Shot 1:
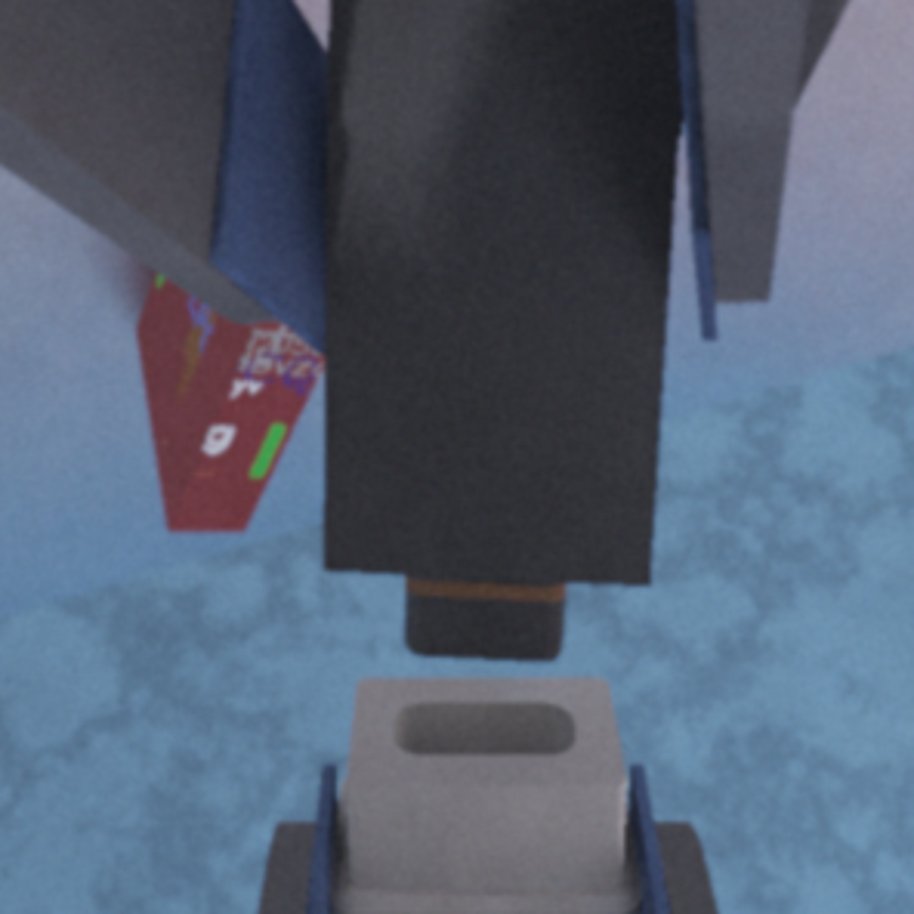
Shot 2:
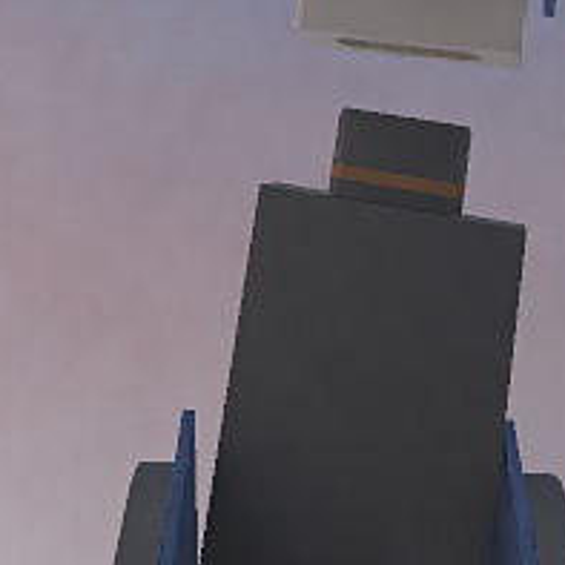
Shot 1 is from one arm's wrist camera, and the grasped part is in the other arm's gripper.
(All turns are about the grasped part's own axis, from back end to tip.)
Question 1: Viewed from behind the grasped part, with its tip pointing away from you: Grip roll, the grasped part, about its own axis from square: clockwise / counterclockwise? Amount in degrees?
8.1 degrees counterclockwise

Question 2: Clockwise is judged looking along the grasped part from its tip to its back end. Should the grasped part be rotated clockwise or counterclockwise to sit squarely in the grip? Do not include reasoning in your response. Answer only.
Counterclockwise
